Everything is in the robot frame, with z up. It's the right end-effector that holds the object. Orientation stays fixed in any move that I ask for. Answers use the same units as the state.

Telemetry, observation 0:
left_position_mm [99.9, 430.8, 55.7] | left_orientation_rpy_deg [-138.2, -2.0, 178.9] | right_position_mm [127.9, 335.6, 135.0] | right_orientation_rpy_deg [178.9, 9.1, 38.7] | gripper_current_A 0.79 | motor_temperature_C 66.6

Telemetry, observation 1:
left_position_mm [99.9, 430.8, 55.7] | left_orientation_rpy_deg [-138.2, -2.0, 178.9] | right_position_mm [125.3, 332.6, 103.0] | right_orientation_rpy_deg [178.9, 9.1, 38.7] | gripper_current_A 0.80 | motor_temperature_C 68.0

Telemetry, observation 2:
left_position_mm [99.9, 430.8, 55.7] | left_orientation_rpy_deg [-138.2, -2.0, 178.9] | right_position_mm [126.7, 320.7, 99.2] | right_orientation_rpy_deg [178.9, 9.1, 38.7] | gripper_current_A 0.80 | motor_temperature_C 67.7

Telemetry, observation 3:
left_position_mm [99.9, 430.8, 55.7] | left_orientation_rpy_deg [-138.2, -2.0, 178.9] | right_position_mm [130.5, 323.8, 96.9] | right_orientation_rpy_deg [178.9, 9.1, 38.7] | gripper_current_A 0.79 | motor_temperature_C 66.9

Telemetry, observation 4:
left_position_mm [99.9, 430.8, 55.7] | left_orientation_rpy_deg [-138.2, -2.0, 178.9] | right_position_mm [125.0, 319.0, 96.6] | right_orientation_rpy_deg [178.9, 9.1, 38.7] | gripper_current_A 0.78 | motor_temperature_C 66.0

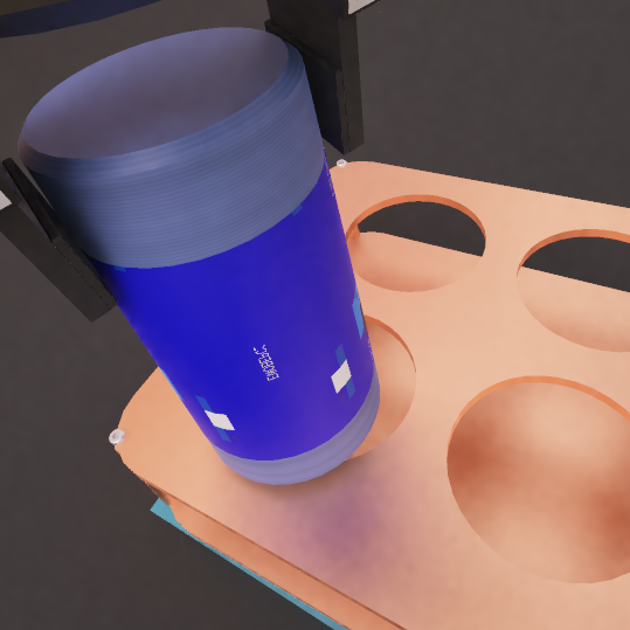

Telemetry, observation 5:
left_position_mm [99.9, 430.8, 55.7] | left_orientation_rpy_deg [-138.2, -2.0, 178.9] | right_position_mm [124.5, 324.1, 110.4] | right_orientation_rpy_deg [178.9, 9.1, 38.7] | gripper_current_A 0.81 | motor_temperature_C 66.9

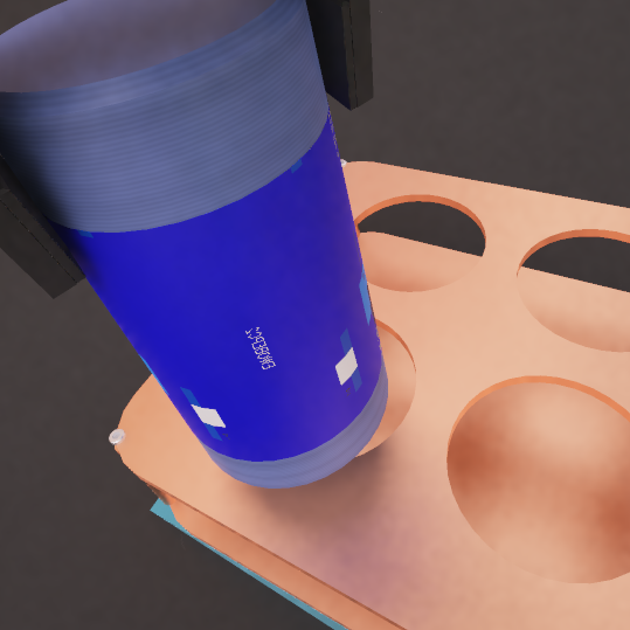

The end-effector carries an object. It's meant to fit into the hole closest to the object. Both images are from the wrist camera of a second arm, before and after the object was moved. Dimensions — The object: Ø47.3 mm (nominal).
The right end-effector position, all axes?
[124.5, 324.1, 110.4]
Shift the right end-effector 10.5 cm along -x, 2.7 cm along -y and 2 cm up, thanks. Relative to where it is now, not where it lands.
[-105.0, -27.0, 20.0]
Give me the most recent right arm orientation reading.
[178.9, 9.1, 38.7]
